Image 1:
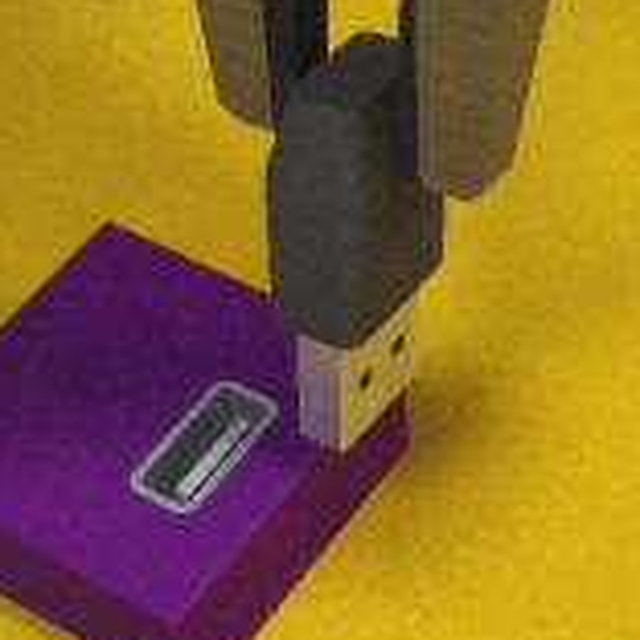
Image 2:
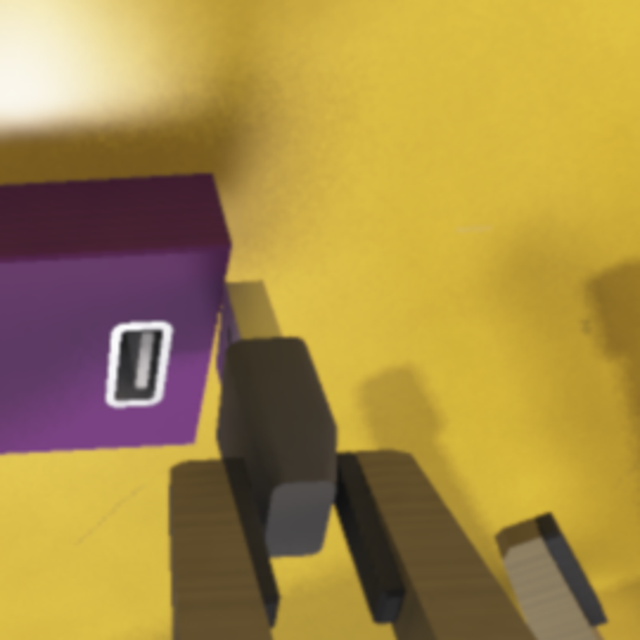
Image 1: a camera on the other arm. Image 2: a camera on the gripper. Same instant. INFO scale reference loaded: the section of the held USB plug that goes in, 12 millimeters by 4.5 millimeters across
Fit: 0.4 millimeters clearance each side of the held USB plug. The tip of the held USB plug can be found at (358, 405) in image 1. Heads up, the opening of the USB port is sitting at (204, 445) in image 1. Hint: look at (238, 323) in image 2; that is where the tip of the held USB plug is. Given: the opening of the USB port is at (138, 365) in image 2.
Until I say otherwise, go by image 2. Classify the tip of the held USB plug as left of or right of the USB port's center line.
right
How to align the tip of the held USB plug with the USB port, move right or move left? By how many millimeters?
12 mm left
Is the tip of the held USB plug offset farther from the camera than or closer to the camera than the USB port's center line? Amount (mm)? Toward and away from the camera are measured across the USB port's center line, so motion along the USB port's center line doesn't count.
6 mm closer
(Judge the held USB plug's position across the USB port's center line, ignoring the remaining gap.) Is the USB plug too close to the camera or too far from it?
Too close
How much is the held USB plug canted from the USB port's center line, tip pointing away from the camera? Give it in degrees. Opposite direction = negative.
8
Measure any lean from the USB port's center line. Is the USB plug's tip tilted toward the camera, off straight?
No.
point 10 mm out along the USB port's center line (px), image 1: (188, 366)
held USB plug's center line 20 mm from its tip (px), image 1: (358, 206)
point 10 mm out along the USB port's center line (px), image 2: (149, 427)
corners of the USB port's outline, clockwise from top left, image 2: (120, 329), (164, 327), (154, 399), (113, 401)
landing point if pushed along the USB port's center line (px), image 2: (234, 308)
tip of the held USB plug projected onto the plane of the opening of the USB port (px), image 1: (360, 425)
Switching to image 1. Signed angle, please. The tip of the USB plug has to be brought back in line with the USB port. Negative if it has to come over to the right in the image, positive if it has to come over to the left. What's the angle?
-4°
